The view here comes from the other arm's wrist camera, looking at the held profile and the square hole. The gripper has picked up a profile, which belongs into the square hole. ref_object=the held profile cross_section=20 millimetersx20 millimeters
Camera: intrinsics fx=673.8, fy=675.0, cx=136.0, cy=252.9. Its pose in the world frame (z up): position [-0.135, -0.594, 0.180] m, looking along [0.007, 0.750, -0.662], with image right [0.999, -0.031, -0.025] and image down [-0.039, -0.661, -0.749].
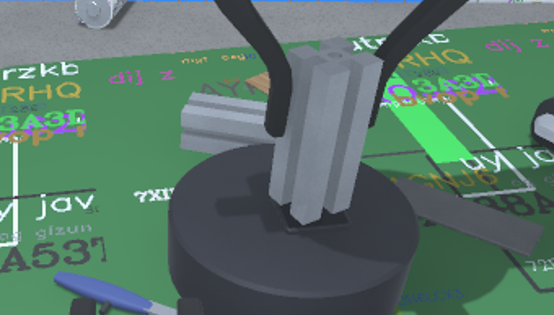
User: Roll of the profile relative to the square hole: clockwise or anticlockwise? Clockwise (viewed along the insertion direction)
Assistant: Anticlockwise
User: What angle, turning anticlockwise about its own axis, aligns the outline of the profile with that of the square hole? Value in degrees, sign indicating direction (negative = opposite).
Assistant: -21
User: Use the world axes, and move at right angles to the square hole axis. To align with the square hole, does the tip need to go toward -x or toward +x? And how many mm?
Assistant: 2 mm +x
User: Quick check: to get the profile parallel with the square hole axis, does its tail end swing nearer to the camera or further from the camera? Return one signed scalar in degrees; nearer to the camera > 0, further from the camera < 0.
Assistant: 0
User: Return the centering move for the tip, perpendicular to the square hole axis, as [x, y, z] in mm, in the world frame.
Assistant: [1.9, 2.3, 0.0]
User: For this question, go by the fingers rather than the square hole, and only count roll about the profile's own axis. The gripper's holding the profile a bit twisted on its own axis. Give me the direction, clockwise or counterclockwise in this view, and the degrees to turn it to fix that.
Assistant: Clockwise, 21°
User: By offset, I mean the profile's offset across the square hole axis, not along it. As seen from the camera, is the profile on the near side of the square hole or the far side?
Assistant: near
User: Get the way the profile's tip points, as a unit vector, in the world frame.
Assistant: [0.00, 0.00, -1.00]
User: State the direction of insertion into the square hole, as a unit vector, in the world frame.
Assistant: [0.00, 0.00, -1.00]
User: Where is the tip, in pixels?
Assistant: (308, 201)
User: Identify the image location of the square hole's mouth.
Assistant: (310, 207)
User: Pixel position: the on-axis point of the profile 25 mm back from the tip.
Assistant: (319, 140)
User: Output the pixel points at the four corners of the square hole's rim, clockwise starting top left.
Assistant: (273, 192), (329, 187), (348, 222), (289, 228)
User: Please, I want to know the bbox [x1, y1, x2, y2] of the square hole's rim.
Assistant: [273, 187, 348, 228]
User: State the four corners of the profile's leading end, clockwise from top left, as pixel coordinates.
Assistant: (268, 194), (312, 179), (348, 207), (302, 225)
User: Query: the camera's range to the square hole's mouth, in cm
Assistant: 25.3 cm
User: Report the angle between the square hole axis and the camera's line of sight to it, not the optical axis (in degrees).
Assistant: 53
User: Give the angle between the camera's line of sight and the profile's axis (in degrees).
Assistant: 54
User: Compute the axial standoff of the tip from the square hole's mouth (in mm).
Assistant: 5
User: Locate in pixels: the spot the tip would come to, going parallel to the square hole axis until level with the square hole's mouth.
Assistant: (306, 211)
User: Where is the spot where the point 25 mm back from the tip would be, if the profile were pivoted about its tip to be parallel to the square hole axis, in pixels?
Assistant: (318, 140)
